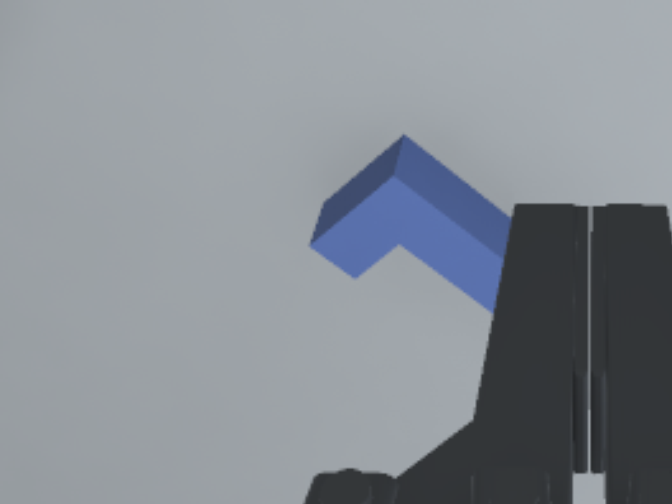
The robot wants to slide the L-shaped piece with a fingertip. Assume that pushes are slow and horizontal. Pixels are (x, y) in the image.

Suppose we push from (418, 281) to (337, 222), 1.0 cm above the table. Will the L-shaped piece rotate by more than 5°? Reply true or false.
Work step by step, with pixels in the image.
In the image, it goes mostly left.
The center of mass is at (450, 239).
The push's line passes below the center of mass.
Pushing left, below the center of mass, turns it clockwise.
Answer: true
